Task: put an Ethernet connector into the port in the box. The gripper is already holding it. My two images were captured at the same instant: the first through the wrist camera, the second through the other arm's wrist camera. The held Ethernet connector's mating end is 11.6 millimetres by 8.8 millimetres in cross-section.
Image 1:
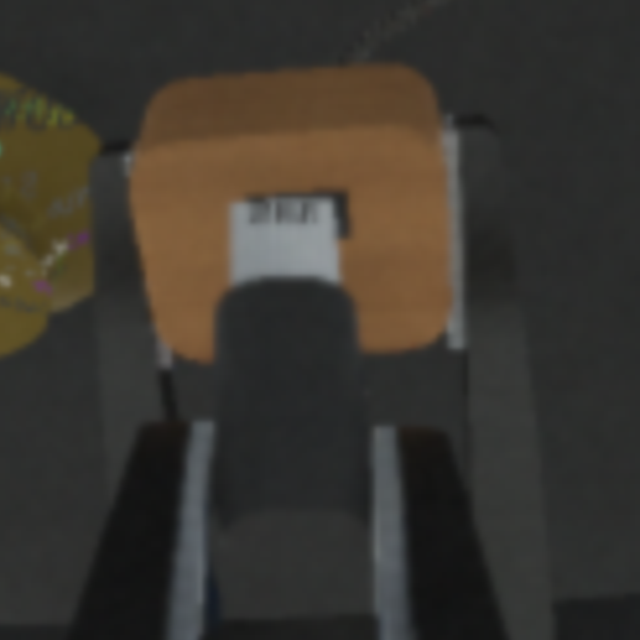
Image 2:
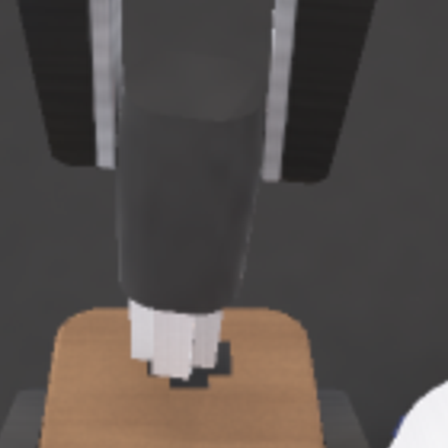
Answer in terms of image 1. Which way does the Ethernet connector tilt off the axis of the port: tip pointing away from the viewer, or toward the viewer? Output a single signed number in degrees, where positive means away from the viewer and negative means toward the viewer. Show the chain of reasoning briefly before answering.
If it were straight, the Ethernet connector would be seen about 33° from end-on
It's seen about 41° from end-on
Its tail end leans 41 - 33 = 8° away from the viewer, so its tip points toward the viewer
Answer: -8
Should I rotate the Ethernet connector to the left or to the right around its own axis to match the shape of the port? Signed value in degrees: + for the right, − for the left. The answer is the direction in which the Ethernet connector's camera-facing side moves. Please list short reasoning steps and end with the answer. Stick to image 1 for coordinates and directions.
Across its tip, its midline runs from (231, 222) to (331, 221)
Matched to the port, that would run from (231, 226) to (331, 216)
So it's rolled about 7° to the right
Answer: -7
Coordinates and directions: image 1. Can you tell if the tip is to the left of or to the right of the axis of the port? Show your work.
Tip at (281, 221), port at (299, 217)
Gap along the axis ≈ 1.9 mm
Pushed straight in, it lands at (281, 212)
Its miss has a component of 17.5 px to the left
Scale that way ≈ 8.56 px/mm
Offset = 17.5 / 8.56 = 2.0 mm
Answer: Left
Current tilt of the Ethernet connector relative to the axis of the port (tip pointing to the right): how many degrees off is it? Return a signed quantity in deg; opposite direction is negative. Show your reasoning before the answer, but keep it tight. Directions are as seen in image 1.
Tip at (281, 221)
30 mm back along its center line: (290, 423)
If it were straight, that would be at (271, 390)
The difference has a component of 20.7 px to the right
At about 10.23 px/mm, that's 20.7 / 10.23 = 2.0 mm
Its tail end leans asin(2.0 / 30) = 4° that way, so its tip points to the left
Answer: -4
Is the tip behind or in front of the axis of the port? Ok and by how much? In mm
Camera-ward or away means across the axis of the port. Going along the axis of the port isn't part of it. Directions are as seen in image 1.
In front, 0.5 mm
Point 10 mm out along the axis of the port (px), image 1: (297, 266)
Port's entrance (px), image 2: (189, 358)
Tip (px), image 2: (175, 344)
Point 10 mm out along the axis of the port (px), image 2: (189, 306)
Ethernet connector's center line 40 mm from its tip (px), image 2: (191, 119)
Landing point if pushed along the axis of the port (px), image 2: (175, 354)
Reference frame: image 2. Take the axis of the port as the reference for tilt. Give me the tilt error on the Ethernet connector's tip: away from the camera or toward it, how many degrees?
Away from the camera, 9°
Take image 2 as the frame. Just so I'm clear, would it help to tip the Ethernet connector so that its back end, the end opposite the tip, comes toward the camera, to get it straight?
No
